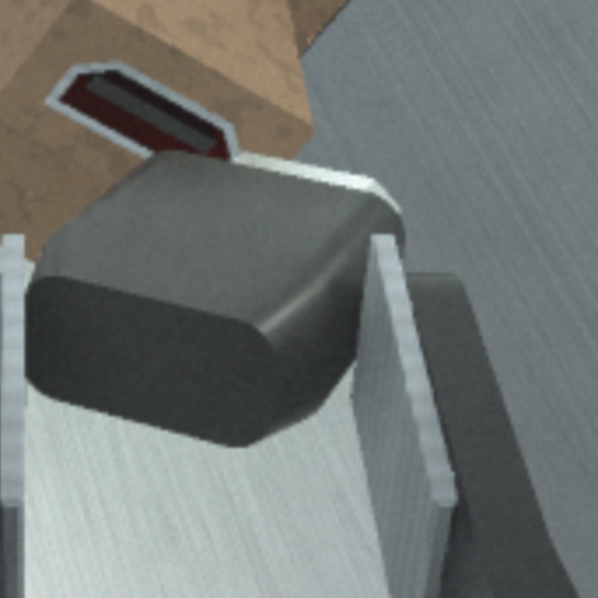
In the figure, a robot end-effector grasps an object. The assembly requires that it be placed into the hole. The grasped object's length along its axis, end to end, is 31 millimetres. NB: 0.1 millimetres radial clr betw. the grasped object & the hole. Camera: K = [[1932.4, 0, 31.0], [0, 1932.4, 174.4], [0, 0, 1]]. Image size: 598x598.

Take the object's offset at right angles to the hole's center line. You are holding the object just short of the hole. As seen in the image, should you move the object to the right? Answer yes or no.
No

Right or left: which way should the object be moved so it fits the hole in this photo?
left

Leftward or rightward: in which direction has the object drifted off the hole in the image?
Rightward

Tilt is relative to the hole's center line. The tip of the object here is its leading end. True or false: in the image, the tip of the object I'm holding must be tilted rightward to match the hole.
False

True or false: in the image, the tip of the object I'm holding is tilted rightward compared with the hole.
True

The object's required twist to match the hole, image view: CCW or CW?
CW

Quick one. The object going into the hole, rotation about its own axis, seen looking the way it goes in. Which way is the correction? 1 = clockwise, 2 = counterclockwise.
1

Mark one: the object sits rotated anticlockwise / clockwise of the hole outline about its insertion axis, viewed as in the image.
anticlockwise

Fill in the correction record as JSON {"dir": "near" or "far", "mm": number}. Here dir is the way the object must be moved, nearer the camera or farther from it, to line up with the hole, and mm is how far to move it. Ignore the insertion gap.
{"dir": "near", "mm": 2.1}

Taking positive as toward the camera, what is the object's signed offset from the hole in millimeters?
-2.1 mm

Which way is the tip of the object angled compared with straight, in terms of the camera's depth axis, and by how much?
Away from the camera, 20°
